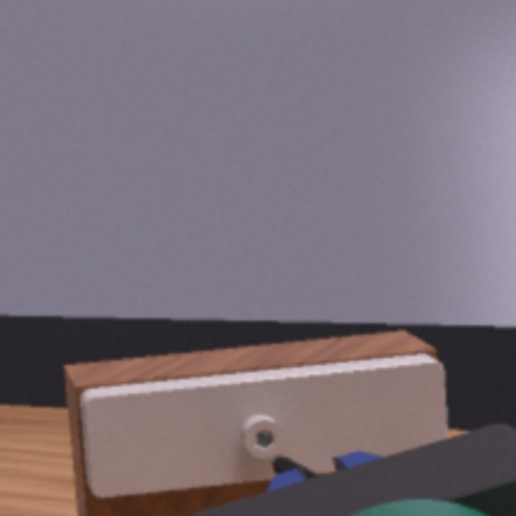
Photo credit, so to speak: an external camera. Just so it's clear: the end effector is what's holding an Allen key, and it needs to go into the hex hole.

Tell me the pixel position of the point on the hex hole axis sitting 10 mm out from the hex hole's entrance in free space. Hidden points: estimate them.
(271, 447)
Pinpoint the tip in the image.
(279, 464)
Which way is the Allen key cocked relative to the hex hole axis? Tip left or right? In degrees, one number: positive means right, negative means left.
-11
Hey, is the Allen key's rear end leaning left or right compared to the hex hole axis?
right
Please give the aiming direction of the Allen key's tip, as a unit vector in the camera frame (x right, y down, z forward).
[-0.31, -0.10, 0.95]
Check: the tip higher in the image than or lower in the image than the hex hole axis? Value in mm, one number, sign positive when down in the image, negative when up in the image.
-0.7
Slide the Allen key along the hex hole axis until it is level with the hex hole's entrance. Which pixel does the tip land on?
(255, 436)
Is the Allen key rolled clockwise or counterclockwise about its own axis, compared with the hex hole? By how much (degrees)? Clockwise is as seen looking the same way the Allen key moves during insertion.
Can't tell exactly from this view: probably between 0 degrees and 30 degrees counterclockwise. I'd look again from closer, or from another side.
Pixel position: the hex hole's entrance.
(264, 439)
